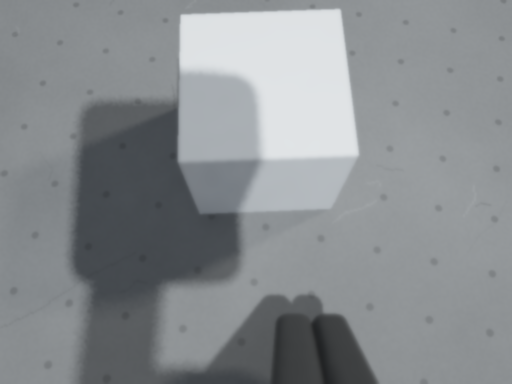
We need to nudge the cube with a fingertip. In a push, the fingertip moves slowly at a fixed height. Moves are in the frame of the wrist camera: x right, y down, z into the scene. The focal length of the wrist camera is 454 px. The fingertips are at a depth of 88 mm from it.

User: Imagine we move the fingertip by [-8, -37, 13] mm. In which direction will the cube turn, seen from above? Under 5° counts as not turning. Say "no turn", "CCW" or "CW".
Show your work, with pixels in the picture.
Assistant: The push goes from [309, 347] to [267, 162].
In the picture, it goes mostly up.
The center of mass is at [263, 121]. Projected to the push's height, it's at [262, 134].
The push's line passes through the center of mass.
Pushing up, through the center of mass, slides it with almost no turn.
Answer: no turn
